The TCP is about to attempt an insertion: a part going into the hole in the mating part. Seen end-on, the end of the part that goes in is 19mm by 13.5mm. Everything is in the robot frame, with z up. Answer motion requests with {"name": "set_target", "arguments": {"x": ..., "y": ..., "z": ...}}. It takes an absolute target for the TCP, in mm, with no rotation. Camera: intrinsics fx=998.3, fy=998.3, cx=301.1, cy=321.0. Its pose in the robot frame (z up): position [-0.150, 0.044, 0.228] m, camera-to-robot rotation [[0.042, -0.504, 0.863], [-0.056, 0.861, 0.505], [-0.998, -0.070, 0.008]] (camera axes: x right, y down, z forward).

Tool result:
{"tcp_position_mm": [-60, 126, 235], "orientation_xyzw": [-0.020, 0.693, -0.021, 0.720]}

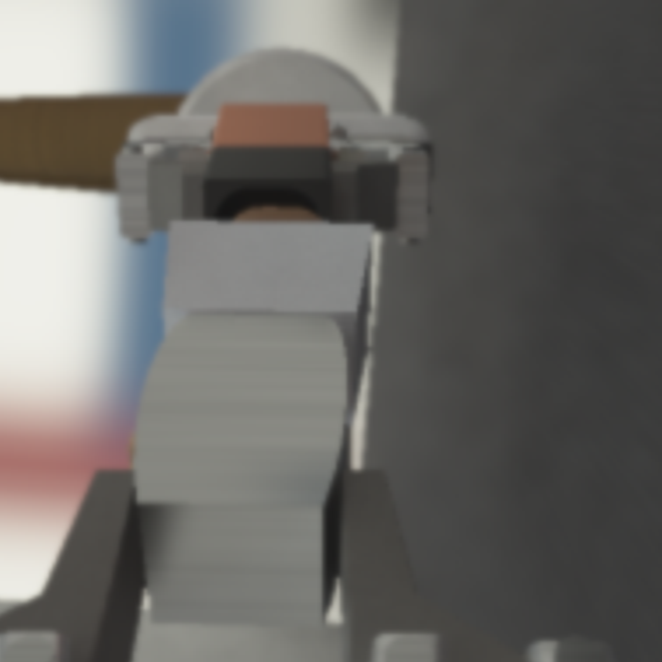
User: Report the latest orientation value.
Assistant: [-0.020, 0.693, -0.021, 0.720]
